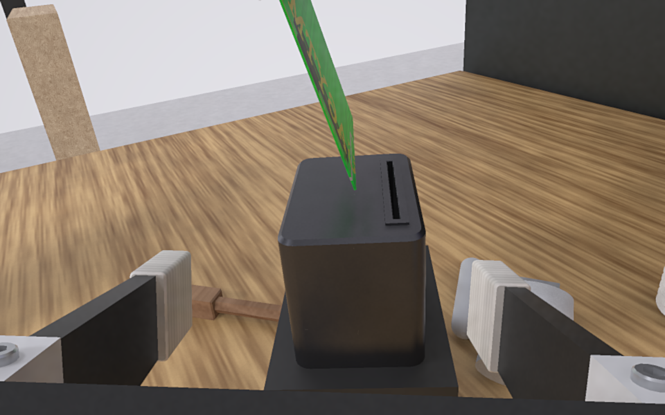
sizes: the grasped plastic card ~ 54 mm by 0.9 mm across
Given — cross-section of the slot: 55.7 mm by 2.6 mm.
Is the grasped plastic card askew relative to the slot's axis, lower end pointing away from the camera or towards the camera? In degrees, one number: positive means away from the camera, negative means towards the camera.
13
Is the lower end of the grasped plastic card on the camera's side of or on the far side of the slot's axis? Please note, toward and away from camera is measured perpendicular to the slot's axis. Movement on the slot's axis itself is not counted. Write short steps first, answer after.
Lower end at (353, 151), slot at (392, 186)
Gap along the axis ≈ 11.1 mm
Pushed straight in, it lands at (355, 174)
Its miss has a component of 13.7 px away from the camera
Scale that way ≈ 0.97 px/mm
Offset = 13.7 / 0.97 = 14.1 mm
=> Far side
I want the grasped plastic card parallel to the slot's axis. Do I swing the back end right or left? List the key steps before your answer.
Lower end at (353, 151)
50 mm back along its center line: (314, 46)
If it were straight, that would be at (345, 31)
The difference has a component of 30.5 px left
At about 2.62 px/mm, that's 30.5 / 2.62 = 11.6 mm
Its back end leans asin(11.6 / 50) = 13° that way, so its lower end points right
=> Right
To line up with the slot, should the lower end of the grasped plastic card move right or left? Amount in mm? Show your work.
Lower end at (353, 151), slot at (392, 186)
Gap along the axis ≈ 11.1 mm
Pushed straight in, it lands at (355, 174)
Its miss has a component of 37.1 px left
Scale that way ≈ 2.33 px/mm
Offset = 37.1 / 2.33 = 15.9 mm
=> 15.9 mm right
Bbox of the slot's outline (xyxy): [386, 160, 400, 218]
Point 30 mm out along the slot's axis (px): (390, 117)
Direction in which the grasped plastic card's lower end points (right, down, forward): [0.32, 0.72, 0.62]
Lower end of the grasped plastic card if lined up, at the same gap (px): (392, 161)
